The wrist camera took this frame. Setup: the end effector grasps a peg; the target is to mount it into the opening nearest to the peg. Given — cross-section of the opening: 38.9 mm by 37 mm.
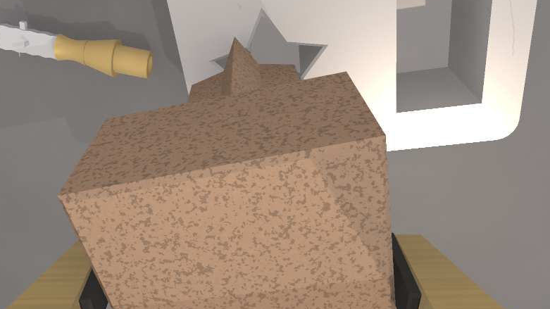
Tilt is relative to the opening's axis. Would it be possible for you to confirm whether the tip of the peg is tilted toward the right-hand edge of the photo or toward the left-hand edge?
It is tilted toward the left-hand edge.
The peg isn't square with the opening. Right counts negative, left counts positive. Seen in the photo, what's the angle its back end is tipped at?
-4.5°
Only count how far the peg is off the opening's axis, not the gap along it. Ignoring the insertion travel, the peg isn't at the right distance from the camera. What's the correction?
Bring it closer to the camera.
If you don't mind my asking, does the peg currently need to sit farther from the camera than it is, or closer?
closer
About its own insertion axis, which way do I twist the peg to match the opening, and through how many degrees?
Clockwise, through 2.5 degrees.
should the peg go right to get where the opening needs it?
yes
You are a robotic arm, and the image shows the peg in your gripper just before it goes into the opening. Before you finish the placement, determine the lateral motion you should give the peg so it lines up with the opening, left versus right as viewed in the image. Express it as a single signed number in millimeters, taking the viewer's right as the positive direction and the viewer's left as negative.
+7.5 mm
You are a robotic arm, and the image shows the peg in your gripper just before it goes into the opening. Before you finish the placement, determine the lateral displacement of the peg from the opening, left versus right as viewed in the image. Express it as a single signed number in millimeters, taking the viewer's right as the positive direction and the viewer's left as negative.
-7.5 mm
